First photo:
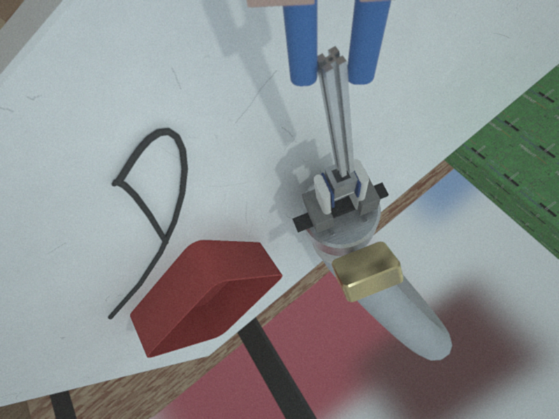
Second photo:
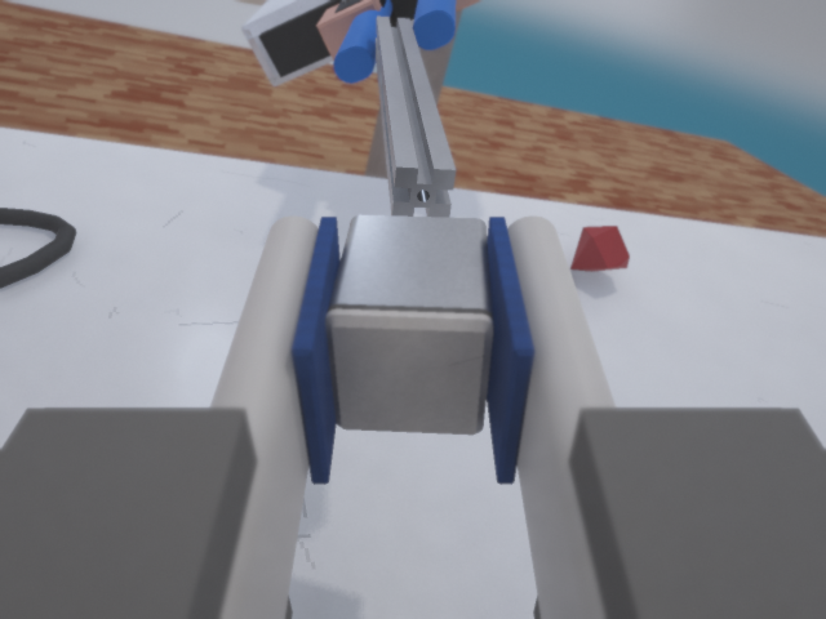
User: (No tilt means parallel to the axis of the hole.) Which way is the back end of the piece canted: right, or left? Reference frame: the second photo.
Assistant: It's canted left.

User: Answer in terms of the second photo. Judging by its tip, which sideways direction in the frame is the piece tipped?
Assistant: Right

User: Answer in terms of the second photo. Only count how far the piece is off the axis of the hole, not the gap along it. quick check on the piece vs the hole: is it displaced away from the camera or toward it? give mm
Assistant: toward the camera, 4.1 mm

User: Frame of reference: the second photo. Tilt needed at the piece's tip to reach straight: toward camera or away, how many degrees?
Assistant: Away, 2°

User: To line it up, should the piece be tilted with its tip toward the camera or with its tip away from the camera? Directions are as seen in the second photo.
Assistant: Tilt it 2° with its tip away from the camera.
